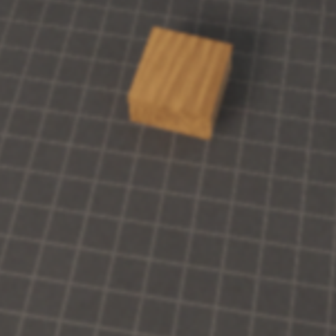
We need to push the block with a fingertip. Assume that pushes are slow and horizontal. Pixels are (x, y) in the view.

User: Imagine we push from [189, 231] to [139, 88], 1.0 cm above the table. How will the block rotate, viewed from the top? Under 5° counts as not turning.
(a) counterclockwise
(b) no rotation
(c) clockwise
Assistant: c
